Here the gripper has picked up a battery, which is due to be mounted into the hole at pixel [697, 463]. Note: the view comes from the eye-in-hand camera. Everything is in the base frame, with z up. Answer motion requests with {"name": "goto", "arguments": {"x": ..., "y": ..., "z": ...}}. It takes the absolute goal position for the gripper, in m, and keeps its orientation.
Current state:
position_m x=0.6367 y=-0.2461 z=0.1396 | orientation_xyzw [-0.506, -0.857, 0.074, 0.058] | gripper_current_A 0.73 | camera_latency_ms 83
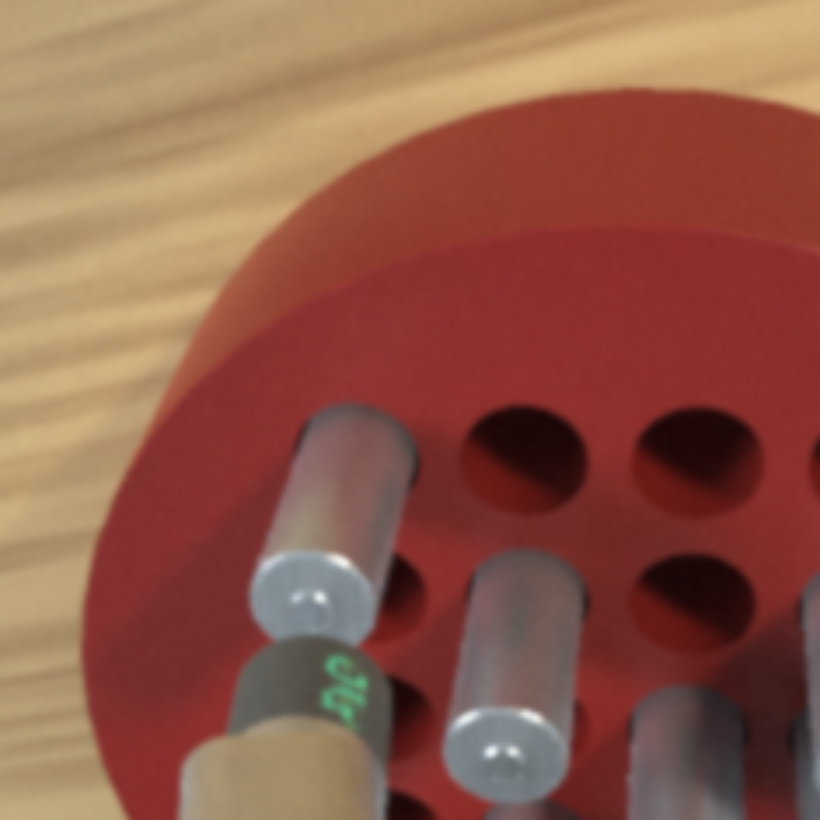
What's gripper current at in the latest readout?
0.73 A
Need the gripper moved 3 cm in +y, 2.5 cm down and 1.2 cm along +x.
{"name": "goto", "arguments": {"x": 0.6487, "y": -0.2161, "z": 0.1146}}
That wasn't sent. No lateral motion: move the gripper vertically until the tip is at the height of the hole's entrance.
{"name": "goto", "arguments": {"x": 0.6367, "y": -0.2461, "z": 0.0736}}
